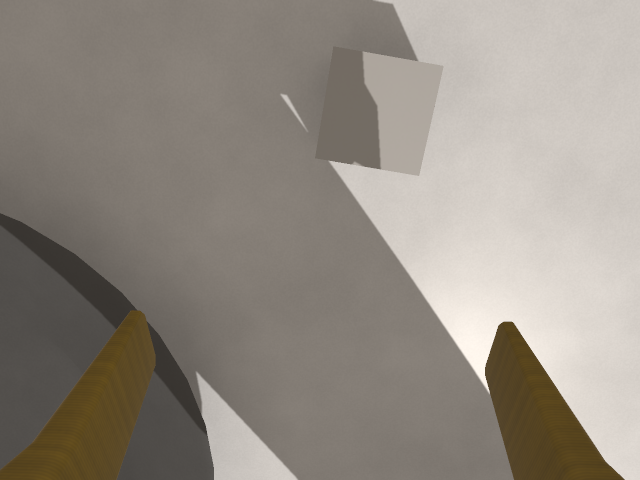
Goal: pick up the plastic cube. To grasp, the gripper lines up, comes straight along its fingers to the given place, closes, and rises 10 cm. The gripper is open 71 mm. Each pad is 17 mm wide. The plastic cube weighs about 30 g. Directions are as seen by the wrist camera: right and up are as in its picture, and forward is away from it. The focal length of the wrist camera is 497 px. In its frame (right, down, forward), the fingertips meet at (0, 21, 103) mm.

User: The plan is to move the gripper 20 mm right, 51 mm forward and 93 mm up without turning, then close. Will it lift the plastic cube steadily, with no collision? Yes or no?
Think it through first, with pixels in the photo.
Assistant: Open fingertips: (269, 5) and (498, 10)
Their height above the table: 15 mm
Way in: clear.
The fingers overlap it by 22 mm from their tips.
They meet a corner or a slope.
That's too steep for friction to hold.
Answer: No

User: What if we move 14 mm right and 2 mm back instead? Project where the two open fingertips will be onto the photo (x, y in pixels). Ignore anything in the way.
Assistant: (216, 337) and (563, 348)

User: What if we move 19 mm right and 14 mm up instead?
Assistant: (242, 269) and (583, 279)

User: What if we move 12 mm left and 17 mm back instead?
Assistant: (50, 354) and (457, 367)

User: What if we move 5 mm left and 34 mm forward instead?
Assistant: (174, 310) and (430, 318)

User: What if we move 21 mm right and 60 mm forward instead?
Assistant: (275, 300) and (491, 307)

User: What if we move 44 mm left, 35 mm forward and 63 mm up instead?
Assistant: (35, 85) and (290, 92)

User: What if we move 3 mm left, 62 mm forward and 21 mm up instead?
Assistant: (205, 238) and (419, 244)
